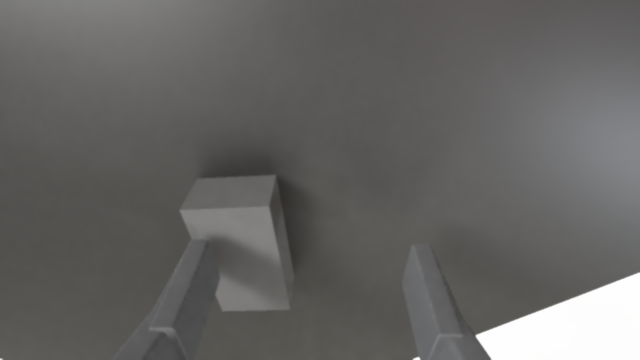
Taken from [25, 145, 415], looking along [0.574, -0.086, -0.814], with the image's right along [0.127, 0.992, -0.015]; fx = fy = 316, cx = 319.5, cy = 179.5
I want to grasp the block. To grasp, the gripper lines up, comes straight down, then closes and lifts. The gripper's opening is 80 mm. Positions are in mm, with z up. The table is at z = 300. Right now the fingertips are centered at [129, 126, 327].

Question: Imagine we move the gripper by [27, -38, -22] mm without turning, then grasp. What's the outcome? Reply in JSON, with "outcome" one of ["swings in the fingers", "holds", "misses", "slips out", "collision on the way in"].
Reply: {"outcome": "holds"}

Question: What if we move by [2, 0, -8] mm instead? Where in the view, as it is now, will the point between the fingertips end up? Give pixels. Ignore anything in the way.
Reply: [312, 250]

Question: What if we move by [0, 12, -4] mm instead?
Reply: [338, 252]

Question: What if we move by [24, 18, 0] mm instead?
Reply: [357, 293]

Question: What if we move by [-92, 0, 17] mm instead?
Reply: [245, 40]

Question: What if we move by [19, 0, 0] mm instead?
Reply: [316, 290]
